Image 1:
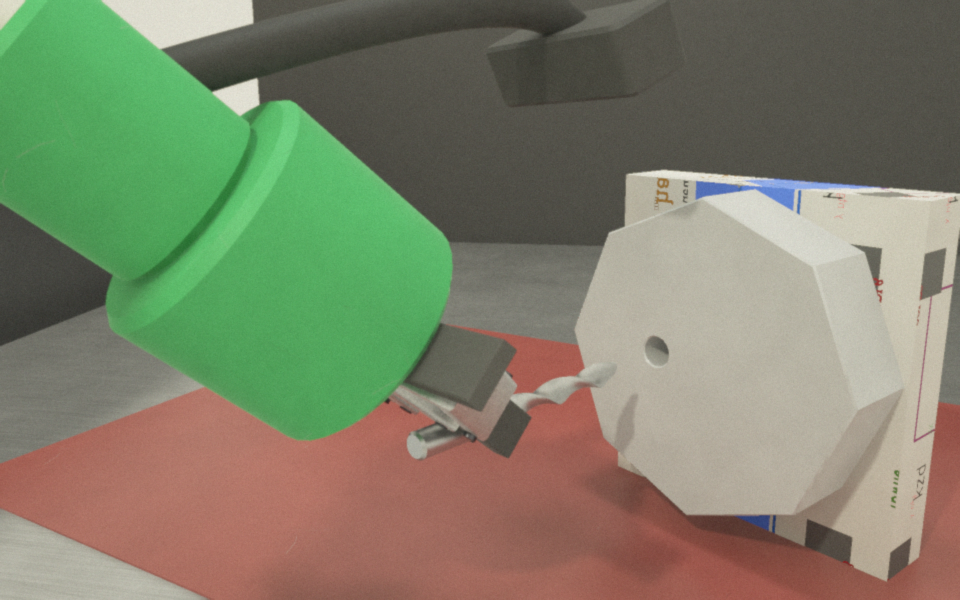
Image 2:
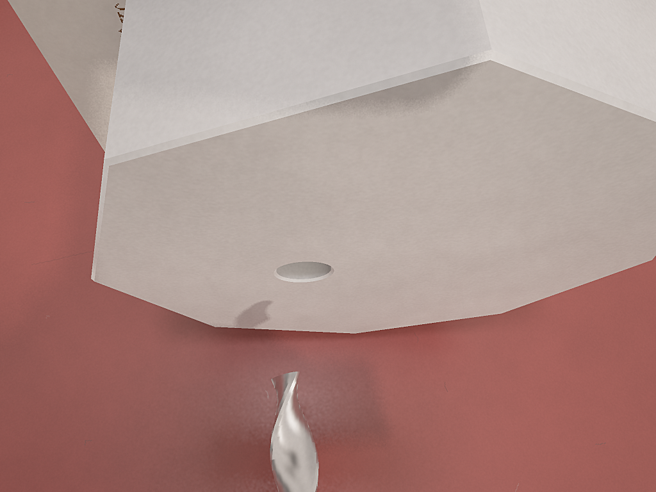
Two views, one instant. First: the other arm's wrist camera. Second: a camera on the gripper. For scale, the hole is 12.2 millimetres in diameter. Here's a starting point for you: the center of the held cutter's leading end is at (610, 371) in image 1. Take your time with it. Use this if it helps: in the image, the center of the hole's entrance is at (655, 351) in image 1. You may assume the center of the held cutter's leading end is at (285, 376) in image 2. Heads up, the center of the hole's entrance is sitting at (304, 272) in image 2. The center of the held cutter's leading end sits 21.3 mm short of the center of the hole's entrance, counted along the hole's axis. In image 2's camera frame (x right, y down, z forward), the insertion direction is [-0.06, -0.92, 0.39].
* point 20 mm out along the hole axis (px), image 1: (622, 362)
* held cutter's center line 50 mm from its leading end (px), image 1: (523, 404)
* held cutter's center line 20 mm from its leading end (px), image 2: (296, 480)
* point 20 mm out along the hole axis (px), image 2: (308, 364)
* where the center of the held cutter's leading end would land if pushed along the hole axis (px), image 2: (282, 280)
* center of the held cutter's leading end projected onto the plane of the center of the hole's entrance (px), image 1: (645, 359)
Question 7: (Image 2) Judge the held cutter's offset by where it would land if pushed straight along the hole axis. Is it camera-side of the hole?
No.
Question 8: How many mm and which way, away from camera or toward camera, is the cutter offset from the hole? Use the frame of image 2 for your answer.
4.5 mm away from the camera.
